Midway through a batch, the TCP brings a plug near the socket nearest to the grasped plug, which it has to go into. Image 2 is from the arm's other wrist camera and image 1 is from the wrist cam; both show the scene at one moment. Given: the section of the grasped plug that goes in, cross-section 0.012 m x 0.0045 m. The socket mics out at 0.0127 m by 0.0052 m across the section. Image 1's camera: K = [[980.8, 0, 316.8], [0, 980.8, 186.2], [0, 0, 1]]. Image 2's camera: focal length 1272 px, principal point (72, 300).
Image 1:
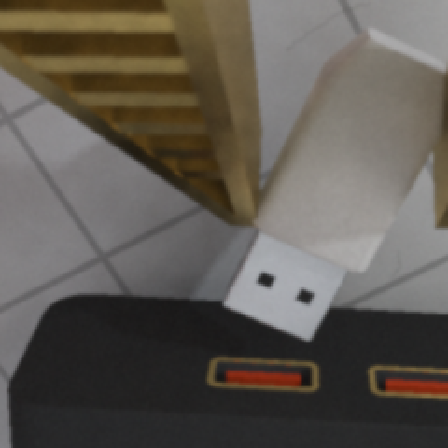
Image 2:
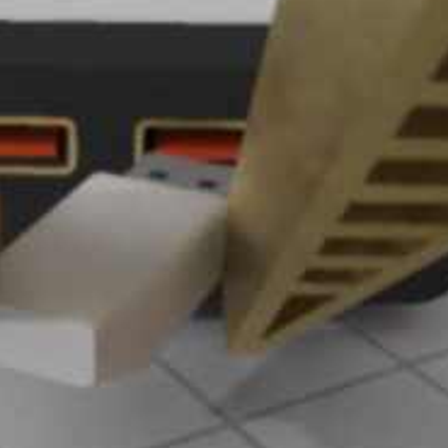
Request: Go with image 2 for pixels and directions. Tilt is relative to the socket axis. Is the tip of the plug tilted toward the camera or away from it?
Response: away
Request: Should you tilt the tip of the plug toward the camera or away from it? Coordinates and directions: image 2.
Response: toward
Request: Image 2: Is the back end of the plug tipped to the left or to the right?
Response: left
